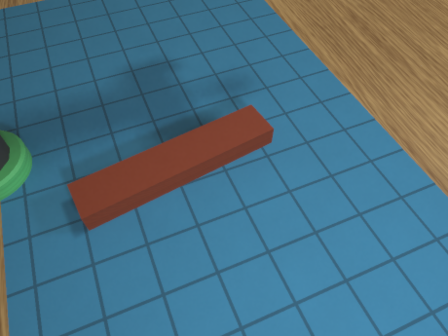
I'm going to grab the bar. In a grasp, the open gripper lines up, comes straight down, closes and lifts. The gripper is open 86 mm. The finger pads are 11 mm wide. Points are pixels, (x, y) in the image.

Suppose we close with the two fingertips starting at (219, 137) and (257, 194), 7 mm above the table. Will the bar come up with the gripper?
No.
